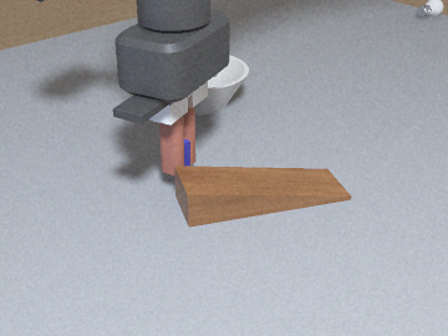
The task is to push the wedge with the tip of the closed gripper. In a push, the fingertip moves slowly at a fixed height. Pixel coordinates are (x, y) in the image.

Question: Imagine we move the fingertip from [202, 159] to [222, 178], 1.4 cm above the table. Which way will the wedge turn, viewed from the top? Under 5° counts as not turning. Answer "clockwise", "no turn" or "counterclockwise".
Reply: counterclockwise
